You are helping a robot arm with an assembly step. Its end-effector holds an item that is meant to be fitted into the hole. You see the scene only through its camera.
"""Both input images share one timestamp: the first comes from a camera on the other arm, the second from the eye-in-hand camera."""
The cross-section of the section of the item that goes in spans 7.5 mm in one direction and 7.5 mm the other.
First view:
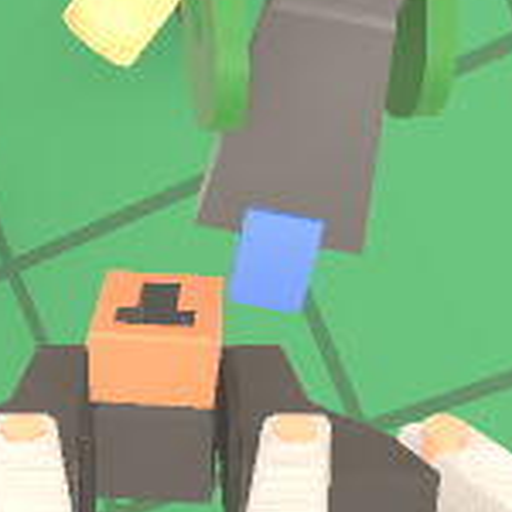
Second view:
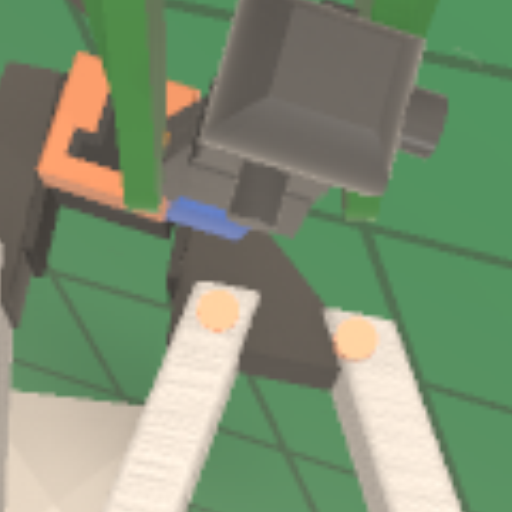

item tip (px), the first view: [262, 292]
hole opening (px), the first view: [157, 303]
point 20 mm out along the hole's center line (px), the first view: [155, 135]
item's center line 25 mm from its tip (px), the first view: [317, 63]
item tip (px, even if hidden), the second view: [208, 196]
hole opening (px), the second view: [118, 129]
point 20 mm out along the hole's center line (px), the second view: [103, 84]
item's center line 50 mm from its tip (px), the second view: [311, 92]
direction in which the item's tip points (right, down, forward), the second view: [-0.25, 0.08, 0.97]
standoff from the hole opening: 5.0 mm
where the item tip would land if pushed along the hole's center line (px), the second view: [209, 204]
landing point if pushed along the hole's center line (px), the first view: [260, 332]
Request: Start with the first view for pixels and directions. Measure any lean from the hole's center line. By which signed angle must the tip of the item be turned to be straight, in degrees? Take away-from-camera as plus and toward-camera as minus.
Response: +2°
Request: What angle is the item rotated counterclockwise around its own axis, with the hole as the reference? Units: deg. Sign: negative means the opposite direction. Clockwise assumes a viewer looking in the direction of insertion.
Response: +2
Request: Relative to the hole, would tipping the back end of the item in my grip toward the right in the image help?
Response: No
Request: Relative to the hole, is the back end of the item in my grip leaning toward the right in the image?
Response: Yes
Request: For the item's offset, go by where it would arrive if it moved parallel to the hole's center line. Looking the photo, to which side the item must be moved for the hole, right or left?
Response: Left
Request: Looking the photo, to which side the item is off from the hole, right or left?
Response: Right
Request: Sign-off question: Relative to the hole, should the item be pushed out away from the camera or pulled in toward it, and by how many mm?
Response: Out away from the camera, 5.4 mm
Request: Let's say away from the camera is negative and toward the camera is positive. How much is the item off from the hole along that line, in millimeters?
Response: +5.4 mm
